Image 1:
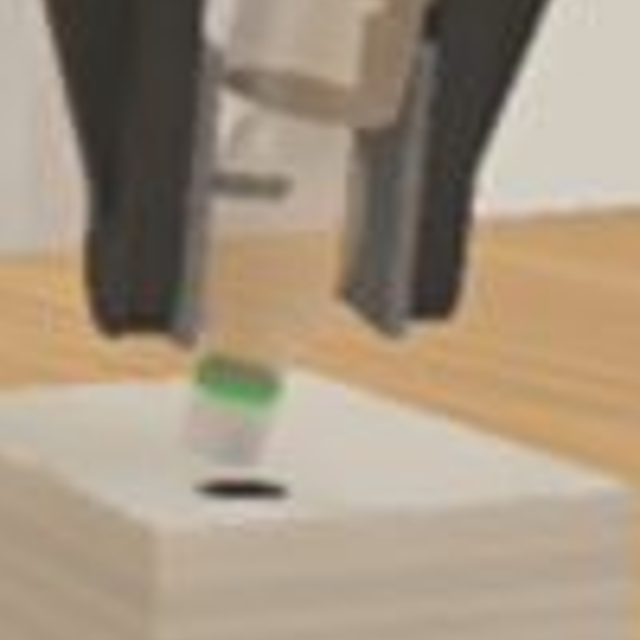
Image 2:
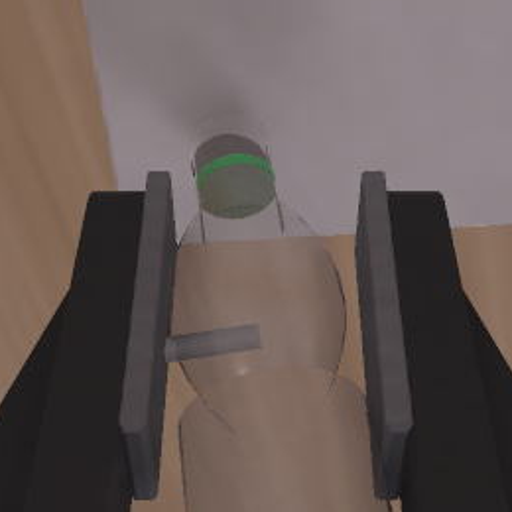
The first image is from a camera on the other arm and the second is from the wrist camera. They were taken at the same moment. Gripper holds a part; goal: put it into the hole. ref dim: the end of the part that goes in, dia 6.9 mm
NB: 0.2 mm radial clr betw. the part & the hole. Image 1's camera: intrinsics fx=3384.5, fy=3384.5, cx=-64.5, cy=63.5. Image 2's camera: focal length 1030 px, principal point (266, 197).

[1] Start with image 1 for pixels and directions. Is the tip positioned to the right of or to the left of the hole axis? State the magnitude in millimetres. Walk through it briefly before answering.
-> Tip at (222, 448), hole at (242, 489)
Gap along the axis ≈ 2.4 mm
Pushed straight in, it lands at (222, 478)
Its miss has a component of 20.1 px to the left
Scale that way ≈ 13.07 px/mm
Offset = 20.1 / 13.07 = 1.5 mm
Final answer: 1.5 mm left
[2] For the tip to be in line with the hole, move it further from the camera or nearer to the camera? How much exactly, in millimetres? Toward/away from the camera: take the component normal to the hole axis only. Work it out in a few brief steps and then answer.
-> Image 1: tip at (222, 448), hole at (242, 489)
Image 2: tip at (229, 141), hole at (230, 167)
Let g be the gap along the axis, d the offset away from image 1's camera, and s the offset to the right in image 1
s ≈ -1.5 mm
In image 1 it looks 3.2 mm out along the axis: 0.98 g + 0.21 d = 3.2
In image 2 it looks -2.3 mm out along the axis: 0.54 g - 0.8 d + 0.27 s = -2.3
Solving: g = 2.4 mm, d = 4.0 mm
Final answer: 4.0 mm nearer
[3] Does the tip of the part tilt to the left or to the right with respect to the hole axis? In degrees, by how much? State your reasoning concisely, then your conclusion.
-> Tip at (222, 448)
30 mm back along its center line: (310, 81)
If it were straight, that would be at (227, 61)
The difference has a component of 83.2 px to the right
At about 13.25 px/mm, that's 83.2 / 13.25 = 6.3 mm
Its rear end leans asin(6.3 / 30) = 12° that way, so its tip points to the left
Final answer: 12° left
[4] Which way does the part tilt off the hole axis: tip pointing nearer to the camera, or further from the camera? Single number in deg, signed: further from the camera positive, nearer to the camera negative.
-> 9
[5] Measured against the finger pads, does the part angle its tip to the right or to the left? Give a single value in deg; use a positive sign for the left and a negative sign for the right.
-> 8
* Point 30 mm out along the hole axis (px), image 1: (246, 98)
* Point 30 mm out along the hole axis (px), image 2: (217, 395)
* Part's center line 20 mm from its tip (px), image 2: (257, 321)
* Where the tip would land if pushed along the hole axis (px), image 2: (229, 128)
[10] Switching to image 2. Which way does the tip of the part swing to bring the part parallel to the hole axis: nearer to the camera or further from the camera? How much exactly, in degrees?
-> 13° further
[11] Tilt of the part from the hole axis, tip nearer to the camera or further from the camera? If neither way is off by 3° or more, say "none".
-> Nearer
